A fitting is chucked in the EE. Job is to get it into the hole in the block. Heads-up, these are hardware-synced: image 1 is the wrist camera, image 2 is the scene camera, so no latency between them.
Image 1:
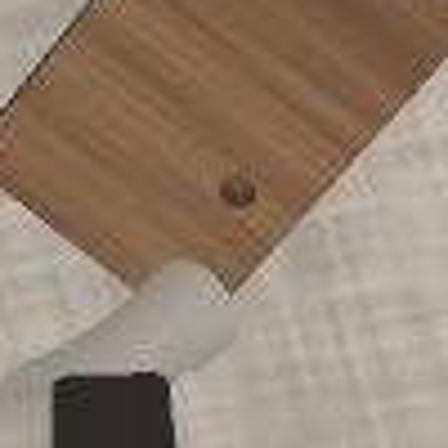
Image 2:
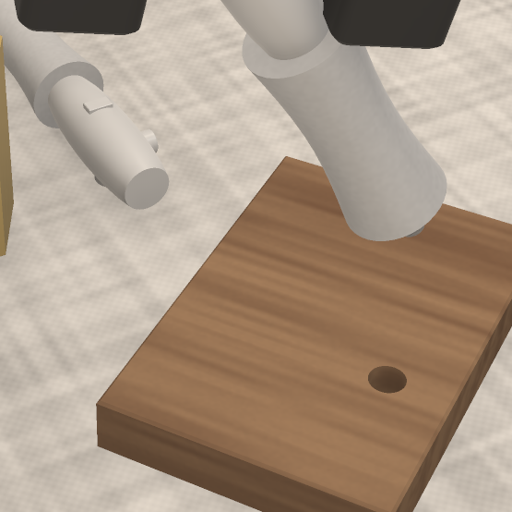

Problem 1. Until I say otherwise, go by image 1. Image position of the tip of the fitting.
(219, 289)
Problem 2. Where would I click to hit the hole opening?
(237, 192)
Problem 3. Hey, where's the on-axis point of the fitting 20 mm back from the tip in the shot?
(110, 369)
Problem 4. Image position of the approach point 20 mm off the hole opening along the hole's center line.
(222, 260)
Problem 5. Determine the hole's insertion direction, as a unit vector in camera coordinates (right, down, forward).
[0.18, -0.28, 0.94]
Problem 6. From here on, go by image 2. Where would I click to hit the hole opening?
(387, 379)
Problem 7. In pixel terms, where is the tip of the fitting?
(412, 226)
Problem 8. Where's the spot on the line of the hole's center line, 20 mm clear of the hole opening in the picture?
(403, 249)
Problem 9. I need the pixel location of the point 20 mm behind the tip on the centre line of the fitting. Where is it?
(341, 107)
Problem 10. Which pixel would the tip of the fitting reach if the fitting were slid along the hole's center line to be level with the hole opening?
(391, 387)
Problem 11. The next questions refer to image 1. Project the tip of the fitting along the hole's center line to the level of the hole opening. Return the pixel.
(238, 202)
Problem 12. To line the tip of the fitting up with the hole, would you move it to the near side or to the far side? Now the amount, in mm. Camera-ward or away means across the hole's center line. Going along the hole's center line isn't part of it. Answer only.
1.4 mm to the near side
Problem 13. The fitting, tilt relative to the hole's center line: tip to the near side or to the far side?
Near side
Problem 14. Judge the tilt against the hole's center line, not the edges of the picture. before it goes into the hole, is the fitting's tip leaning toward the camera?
yes
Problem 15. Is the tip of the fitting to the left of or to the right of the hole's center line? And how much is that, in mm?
0.4 mm right
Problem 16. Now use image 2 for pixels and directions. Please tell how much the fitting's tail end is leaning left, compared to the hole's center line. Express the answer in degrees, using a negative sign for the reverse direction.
25
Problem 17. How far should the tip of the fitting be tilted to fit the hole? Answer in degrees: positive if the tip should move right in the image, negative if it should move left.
-25°
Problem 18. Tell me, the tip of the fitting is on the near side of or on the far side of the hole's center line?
Near side
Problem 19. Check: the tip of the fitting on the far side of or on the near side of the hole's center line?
Near side
